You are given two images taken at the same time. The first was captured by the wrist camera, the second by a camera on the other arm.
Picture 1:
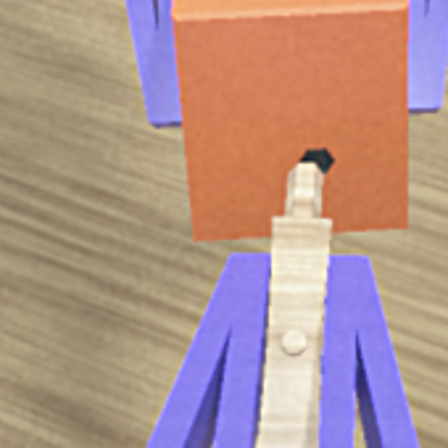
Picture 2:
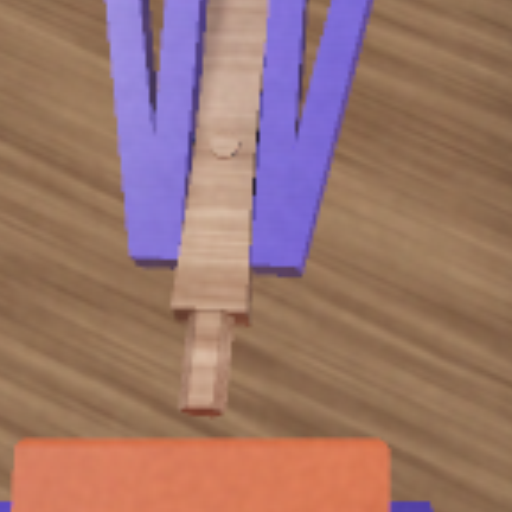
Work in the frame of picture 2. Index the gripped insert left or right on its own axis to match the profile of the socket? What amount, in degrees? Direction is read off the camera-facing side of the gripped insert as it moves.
right, 4 degrees
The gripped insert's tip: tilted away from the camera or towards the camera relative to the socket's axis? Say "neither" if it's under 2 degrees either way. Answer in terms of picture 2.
towards
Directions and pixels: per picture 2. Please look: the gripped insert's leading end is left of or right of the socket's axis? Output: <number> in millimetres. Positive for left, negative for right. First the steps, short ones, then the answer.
Tip at (201, 411), socket at (185, 454)
Gap along the axis ≈ 2.9 mm
Pushed straight in, it lands at (201, 453)
Its miss has a component of 15.6 px right
Scale that way ≈ 13.66 px/mm
Offset = 15.6 / 13.66 = 1.1 mm
So: -1.1
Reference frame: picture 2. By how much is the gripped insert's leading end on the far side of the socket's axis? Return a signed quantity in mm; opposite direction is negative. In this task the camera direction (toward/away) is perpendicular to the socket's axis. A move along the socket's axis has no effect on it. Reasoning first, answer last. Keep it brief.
Picture 2: tip at (201, 411), socket at (185, 454)
Picture 1: tip at (305, 172), socket at (316, 161)
Let g be the gap along the axis, d the offset away from picture 2's camera, and s the offset to the right in picture 2
s ≈ 1.1 mm
In picture 2 it looks 3.0 mm out along the axis: 1.0 g - 0.05 d = 3.0
In picture 1 it looks 1.1 mm out along the axis: 0.66 g + 0.75 d + 0.03 s = 1.1
Solving: g = 2.9 mm, d = -1.2 mm
So: -1.2
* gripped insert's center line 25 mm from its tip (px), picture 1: (290, 405)
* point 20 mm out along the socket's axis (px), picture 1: (322, 311)
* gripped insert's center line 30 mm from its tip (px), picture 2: (237, 42)
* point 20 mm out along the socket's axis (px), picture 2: (190, 185)
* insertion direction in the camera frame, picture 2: [0.00, 0.94, -0.34]
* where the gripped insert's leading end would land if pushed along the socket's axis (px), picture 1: (305, 153)
